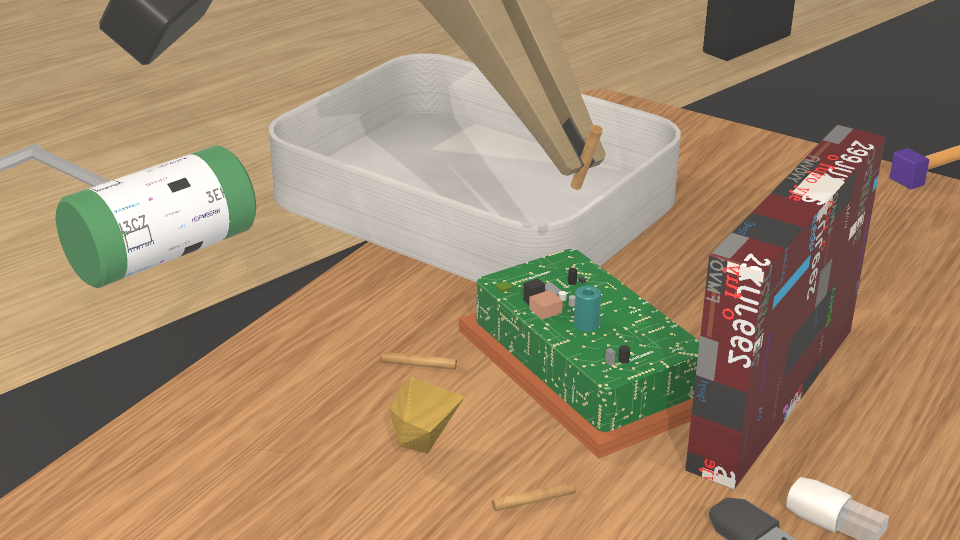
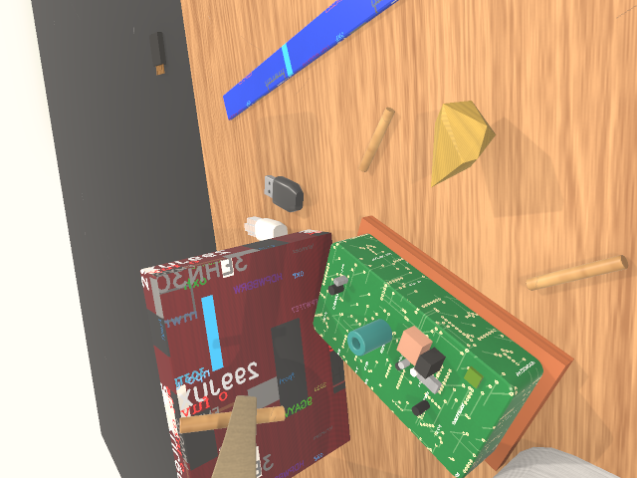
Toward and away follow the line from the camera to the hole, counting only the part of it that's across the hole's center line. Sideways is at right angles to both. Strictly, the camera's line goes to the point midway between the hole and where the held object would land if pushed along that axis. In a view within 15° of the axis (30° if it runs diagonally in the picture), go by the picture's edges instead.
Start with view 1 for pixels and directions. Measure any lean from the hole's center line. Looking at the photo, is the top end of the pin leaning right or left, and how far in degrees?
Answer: Right, 12°
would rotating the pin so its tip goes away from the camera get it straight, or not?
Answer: no
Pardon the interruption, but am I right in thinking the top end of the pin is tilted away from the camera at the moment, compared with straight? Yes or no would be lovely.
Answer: No
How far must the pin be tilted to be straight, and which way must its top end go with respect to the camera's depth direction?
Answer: 18 degrees, top end away from the camera
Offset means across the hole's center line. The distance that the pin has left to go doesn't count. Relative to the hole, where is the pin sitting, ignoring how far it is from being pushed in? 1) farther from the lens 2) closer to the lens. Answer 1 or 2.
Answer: 1
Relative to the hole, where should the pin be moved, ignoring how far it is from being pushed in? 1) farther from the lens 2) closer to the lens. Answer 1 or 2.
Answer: 2
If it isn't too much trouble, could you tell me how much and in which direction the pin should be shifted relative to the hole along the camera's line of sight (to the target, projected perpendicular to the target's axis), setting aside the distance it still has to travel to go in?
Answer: 10 mm toward the camera
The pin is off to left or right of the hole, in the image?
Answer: Left
